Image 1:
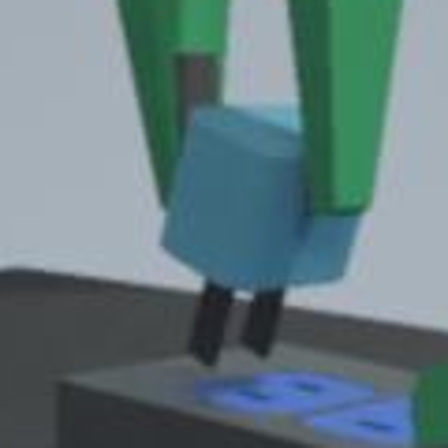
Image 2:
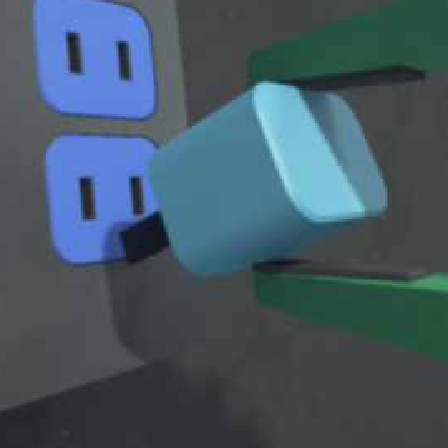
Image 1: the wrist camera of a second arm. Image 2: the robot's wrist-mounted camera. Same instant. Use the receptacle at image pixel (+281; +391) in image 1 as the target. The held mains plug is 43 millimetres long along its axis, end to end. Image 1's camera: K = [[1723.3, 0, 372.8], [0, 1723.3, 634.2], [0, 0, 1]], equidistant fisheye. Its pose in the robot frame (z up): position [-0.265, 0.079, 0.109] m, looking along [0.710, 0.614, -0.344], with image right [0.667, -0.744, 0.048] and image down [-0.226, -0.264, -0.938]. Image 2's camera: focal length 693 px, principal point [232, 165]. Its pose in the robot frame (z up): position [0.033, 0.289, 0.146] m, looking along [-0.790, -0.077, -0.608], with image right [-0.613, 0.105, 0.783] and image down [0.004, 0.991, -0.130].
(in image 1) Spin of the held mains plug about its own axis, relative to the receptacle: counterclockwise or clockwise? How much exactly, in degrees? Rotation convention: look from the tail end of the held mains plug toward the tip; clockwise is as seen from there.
0°

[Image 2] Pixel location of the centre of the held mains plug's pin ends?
[149, 246]

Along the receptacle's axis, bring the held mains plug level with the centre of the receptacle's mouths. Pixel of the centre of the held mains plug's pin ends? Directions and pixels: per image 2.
[131, 247]

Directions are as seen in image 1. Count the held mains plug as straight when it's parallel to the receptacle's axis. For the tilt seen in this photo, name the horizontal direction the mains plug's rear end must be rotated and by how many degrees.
Left, 12°

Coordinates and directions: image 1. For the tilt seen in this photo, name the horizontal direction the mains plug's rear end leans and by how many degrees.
Right, 12°

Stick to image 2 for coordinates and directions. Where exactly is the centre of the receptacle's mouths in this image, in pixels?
[113, 197]

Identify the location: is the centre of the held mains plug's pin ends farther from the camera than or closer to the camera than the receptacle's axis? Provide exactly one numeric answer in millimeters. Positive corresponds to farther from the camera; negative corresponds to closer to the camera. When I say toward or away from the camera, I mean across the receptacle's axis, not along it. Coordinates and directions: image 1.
4.6

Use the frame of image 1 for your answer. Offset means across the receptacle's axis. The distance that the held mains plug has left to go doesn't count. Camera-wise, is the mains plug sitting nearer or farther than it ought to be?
farther

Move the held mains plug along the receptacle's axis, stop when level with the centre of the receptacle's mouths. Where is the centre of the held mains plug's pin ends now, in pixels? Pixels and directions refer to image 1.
[226, 384]

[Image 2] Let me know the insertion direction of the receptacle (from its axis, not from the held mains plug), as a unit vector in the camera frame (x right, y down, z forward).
[-0.78, 0.13, 0.61]

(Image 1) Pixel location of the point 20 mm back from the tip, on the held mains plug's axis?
[254, 252]

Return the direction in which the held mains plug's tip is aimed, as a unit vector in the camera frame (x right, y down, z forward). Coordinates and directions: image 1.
[-0.27, 0.82, 0.51]

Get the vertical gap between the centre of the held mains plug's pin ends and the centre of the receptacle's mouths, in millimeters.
4.9

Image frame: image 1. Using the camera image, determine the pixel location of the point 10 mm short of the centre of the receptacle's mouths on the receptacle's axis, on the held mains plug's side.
[283, 334]

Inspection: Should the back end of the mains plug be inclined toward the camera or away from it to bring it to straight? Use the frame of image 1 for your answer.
The back end should be inclined 12° away from the camera.

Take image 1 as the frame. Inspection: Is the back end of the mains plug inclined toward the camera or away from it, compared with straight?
The back end is inclined 12° toward the camera.

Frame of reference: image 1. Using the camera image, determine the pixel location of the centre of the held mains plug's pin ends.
[227, 356]

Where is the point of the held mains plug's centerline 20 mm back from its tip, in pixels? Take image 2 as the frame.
[224, 205]
